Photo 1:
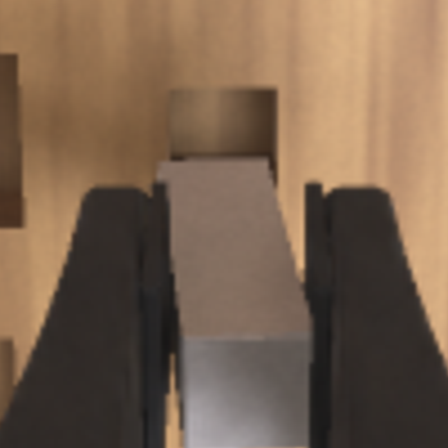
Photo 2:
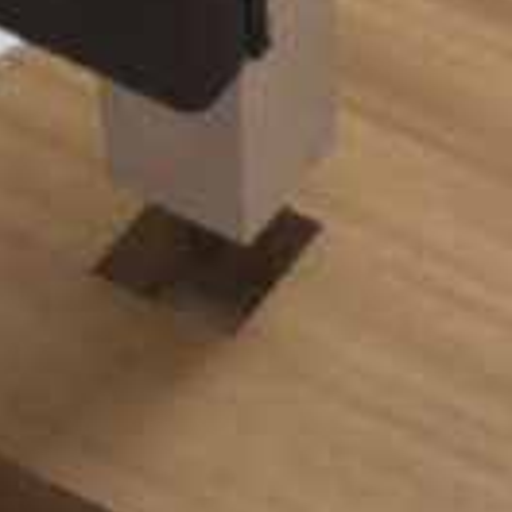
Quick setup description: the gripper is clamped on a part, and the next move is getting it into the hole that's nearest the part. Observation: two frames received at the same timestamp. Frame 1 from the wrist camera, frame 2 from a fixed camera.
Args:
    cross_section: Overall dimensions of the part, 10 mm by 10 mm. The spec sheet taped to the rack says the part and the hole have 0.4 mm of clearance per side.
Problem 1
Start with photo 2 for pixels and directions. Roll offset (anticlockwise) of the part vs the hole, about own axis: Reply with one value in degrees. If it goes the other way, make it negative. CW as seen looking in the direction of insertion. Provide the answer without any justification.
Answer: 0

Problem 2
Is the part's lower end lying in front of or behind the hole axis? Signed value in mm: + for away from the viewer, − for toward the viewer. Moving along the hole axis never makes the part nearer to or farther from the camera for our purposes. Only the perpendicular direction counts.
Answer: -2.6

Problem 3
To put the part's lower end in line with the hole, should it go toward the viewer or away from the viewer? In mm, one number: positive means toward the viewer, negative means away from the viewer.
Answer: -2.6

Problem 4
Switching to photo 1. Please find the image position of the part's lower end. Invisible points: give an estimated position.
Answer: [212, 208]

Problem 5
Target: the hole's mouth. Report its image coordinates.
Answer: [223, 140]

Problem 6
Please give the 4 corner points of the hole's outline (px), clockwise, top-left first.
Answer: [167, 88], [278, 87], [277, 190], [169, 191]

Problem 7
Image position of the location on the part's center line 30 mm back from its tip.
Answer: [239, 345]

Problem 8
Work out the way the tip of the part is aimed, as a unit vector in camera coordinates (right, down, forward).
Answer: [-0.05, -0.35, 0.93]

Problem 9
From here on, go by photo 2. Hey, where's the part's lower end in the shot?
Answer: [222, 165]

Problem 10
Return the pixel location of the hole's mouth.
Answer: [207, 248]

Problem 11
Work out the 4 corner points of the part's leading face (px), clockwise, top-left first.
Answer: [199, 83], [337, 145], [247, 249], [107, 185]

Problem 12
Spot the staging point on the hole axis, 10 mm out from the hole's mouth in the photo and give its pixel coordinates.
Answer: [197, 146]

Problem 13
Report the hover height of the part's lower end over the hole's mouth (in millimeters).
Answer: 11.1 mm

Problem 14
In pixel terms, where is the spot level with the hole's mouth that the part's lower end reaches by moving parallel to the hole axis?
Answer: [233, 278]

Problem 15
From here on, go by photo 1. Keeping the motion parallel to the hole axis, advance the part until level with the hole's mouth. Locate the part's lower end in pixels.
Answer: [211, 166]

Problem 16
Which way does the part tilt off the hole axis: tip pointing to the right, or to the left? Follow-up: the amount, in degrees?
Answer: left, 3 deg

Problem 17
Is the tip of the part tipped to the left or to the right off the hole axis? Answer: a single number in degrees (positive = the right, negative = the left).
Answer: -3

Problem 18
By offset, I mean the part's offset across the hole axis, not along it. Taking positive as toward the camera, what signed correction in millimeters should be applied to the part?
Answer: +2.7 mm

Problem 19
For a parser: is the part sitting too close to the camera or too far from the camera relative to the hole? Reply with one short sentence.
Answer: It is too far from the camera.
